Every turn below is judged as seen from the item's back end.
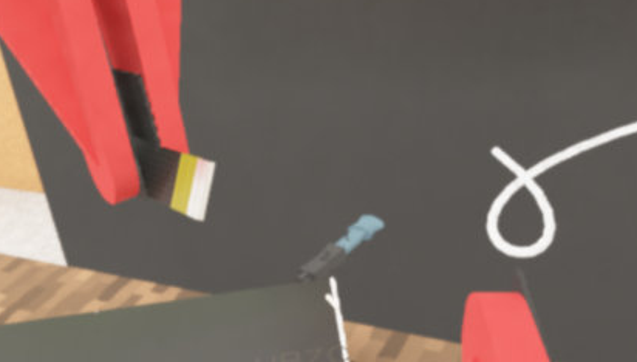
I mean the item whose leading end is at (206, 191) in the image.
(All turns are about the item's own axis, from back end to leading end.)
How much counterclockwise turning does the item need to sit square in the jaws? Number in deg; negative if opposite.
-29
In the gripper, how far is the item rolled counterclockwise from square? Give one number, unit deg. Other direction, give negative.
29
